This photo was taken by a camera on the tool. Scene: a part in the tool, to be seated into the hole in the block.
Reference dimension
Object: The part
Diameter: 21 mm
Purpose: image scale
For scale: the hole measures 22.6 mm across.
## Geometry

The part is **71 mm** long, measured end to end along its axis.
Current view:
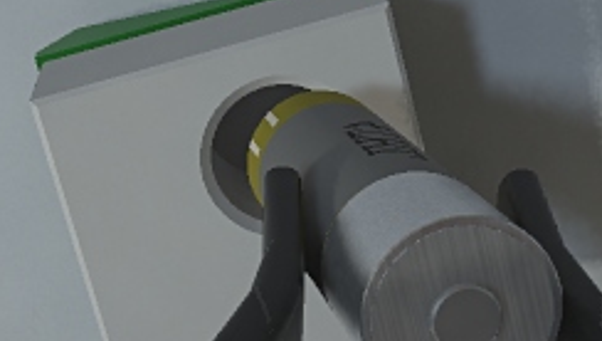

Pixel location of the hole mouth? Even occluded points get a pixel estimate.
[283, 157]
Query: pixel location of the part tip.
[317, 160]
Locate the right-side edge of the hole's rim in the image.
[354, 156]
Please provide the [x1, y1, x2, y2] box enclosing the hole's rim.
[212, 86, 354, 225]
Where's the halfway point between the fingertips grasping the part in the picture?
[396, 216]
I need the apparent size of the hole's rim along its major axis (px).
144
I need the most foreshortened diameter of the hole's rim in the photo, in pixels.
138
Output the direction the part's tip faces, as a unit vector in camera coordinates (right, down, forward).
[-0.13, -0.23, 0.96]
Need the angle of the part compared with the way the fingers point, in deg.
17
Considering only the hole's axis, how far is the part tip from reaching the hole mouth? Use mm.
Can't tell exactly when looking along the axis: probably 0 to 19 mm. A look from the side would help.
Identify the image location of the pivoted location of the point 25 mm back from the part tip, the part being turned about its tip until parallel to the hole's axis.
[341, 206]
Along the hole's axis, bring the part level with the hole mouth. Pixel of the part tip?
[305, 137]
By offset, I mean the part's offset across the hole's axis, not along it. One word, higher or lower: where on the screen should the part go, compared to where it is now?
lower
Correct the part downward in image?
Yes
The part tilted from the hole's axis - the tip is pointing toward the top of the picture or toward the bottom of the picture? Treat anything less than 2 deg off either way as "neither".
neither
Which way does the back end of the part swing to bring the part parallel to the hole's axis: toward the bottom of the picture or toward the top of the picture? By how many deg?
1 deg down
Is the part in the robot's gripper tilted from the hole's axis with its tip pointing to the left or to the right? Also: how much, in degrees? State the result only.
5 deg left
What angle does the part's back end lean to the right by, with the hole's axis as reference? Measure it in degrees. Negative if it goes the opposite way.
5
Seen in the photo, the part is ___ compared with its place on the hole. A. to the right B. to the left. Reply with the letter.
A
